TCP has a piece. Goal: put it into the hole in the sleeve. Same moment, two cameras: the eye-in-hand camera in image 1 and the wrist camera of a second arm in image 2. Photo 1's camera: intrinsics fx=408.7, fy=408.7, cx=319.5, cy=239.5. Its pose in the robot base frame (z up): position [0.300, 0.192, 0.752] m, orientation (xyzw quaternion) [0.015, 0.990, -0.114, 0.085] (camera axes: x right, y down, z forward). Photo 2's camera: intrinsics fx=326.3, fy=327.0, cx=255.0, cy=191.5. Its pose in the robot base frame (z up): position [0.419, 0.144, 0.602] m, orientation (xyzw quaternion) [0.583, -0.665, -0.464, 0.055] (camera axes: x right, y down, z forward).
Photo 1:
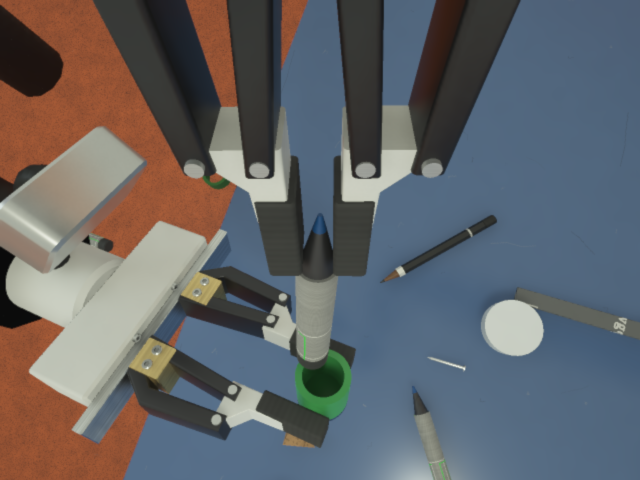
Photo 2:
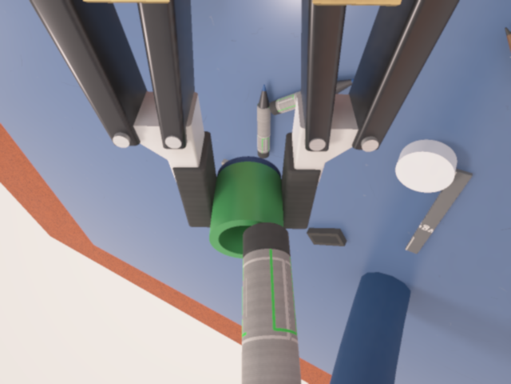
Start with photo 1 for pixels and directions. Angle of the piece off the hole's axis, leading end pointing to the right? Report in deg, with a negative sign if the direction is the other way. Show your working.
Leading end at (312, 355)
50 mm back along its center line: (315, 302)
If it were straight, that would be at (310, 304)
The difference has a component of 4.4 px to the right
At about 2.54 px/mm, that's 4.4 / 2.54 = 1.7 mm
Its tail end leans asin(1.7 / 50) = 2° that way, so its leading end points to the left
=> -2
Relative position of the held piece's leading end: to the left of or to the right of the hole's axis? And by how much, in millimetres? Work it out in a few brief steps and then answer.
Leading end at (312, 355), hole at (323, 375)
Gap along the axis ≈ 1.7 mm
Pushed straight in, it lands at (312, 356)
Its miss has a component of 10.8 px to the left
Scale that way ≈ 2.06 px/mm
Offset = 10.8 / 2.06 = 5.2 mm
=> left, 5.2 mm
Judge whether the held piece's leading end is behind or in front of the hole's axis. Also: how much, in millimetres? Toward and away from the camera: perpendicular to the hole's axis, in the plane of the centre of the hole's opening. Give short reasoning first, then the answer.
Photo 1: leading end at (312, 355), hole at (323, 375)
Photo 2: leading end at (265, 232), hole at (246, 241)
Let g be the gap along the axis, d the offset away from photo 1's camera, and s the offset to the right in photo 1
s ≈ -5.2 mm
In photo 1 it looks 9.4 mm out along the axis: 0.34 g + 0.94 d + 0.04 s = 9.4
In photo 2 it looks -3.0 mm out along the axis: 0.86 g - 0.22 d + 0.46 s = -3.0
Solving: g = 1.7 mm, d = 9.6 mm
=> behind, 9.6 mm
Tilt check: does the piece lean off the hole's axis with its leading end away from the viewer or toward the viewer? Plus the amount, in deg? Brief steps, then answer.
If it were straight, the piece would be seen about 22° from end-on
It's seen about 24° from end-on
Its tail end leans 24 - 22 = 2° away from the viewer, so its leading end points toward the viewer
=> toward, 2°
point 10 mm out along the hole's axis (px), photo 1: (323, 367)
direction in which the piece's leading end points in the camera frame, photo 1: [-0.04, 0.63, 0.77]
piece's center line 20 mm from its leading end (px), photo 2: (267, 290)
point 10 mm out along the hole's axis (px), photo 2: (245, 266)
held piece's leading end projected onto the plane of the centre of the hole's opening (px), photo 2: (265, 228)
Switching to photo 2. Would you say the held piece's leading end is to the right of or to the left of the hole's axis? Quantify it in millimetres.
right, 6.7 mm
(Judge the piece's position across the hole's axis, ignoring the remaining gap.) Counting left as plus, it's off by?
-6.7 mm
